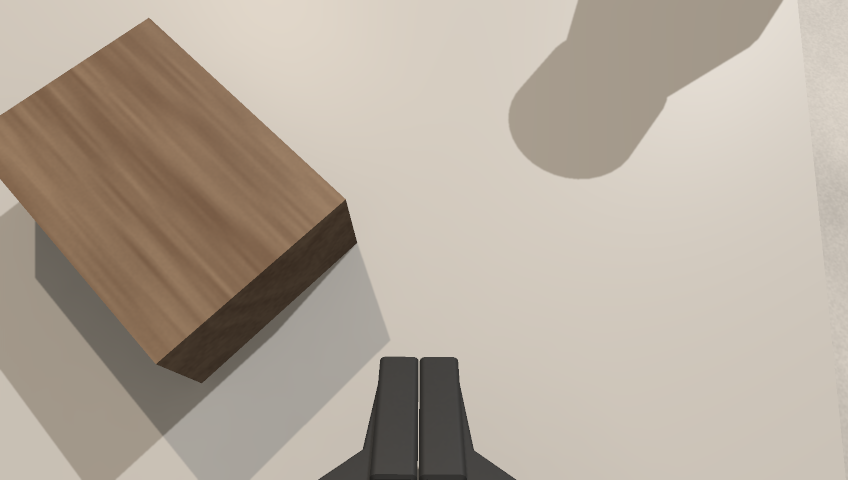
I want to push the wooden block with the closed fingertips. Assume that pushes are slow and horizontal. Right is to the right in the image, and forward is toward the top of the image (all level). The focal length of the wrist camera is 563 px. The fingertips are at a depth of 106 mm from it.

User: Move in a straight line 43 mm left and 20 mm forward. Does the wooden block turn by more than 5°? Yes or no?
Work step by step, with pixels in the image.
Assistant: The push goes from (418, 398) to (206, 298).
In the image, it goes mostly left.
The center of mass is at (174, 193). Projected to the push's height, it's at (168, 187).
The push's line passes below the center of mass.
Pushing left, below the center of mass, turns it clockwise.
Answer: Yes

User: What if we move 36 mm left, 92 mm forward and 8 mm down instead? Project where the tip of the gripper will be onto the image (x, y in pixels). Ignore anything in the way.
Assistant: (285, 43)
